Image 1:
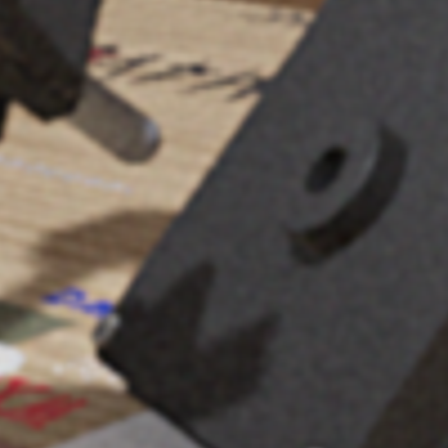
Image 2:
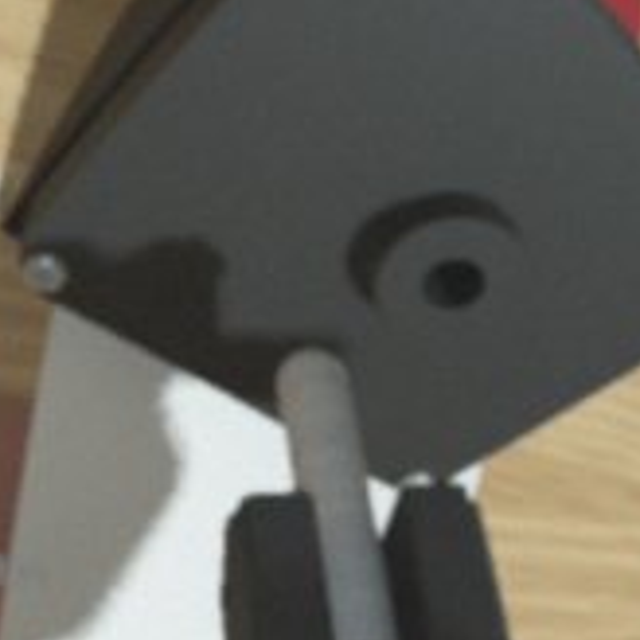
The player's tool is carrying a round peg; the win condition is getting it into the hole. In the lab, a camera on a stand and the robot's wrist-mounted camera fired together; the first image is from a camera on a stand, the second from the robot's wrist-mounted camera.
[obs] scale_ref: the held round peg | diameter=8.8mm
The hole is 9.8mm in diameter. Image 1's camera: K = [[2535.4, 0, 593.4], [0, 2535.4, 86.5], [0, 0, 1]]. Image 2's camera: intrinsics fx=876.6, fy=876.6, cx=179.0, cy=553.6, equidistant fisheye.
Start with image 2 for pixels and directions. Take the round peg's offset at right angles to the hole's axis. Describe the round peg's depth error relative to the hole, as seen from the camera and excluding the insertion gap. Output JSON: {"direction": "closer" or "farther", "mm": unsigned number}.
{"direction": "closer", "mm": 7}
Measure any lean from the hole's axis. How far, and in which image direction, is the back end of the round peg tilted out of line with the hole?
5° to the right
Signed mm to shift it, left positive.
-21 mm
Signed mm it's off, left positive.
21 mm
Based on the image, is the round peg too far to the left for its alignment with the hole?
Yes
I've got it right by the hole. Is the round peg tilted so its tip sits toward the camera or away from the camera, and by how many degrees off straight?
Tip toward the camera, 7°
